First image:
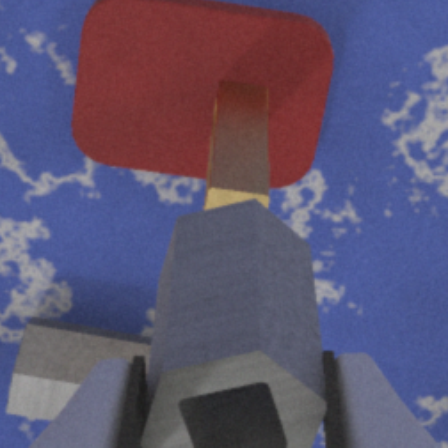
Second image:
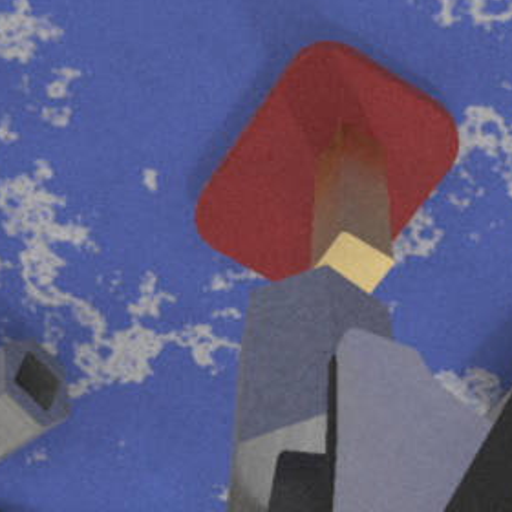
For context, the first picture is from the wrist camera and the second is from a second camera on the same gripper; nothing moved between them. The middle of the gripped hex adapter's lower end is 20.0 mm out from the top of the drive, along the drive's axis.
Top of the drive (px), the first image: [234, 217]
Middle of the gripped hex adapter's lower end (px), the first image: [234, 260]
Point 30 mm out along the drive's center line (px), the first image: [229, 346]
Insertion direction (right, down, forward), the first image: [-0.02, -0.35, 0.94]
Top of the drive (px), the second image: [351, 268]
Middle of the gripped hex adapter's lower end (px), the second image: [313, 331]
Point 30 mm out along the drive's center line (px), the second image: [353, 399]
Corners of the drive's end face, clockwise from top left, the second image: [342, 230], [395, 261], [360, 306], [307, 276]
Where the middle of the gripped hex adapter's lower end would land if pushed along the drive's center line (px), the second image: [317, 252]
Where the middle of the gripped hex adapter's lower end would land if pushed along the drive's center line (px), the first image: [237, 184]

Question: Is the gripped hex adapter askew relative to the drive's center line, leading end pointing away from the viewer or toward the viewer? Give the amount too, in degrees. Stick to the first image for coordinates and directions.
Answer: Toward, 2°

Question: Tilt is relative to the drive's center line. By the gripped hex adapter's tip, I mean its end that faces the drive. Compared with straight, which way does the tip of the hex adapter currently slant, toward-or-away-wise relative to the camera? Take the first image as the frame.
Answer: Toward the camera

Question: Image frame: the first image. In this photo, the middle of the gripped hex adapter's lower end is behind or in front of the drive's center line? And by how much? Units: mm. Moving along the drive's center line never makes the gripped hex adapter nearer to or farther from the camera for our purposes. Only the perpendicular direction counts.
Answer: In front, 6 mm

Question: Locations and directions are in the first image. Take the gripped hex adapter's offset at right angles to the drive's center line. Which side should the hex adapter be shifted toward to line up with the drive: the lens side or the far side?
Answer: the far side

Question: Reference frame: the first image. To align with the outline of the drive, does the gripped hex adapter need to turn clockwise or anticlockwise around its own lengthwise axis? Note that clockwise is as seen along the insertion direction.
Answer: Clockwise

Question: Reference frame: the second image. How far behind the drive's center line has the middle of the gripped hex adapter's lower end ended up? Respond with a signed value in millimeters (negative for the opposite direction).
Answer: -3
